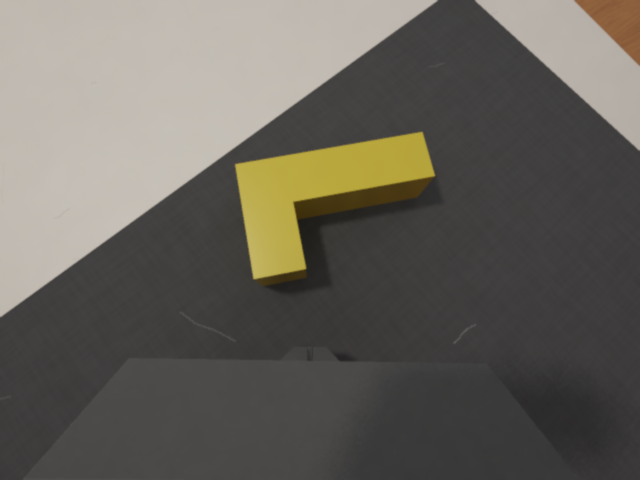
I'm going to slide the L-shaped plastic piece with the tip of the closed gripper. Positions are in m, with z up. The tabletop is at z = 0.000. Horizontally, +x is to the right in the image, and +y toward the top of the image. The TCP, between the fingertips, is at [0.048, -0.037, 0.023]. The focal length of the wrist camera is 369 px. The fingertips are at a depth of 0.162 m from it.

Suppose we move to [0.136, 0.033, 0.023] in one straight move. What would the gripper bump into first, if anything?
Nothing
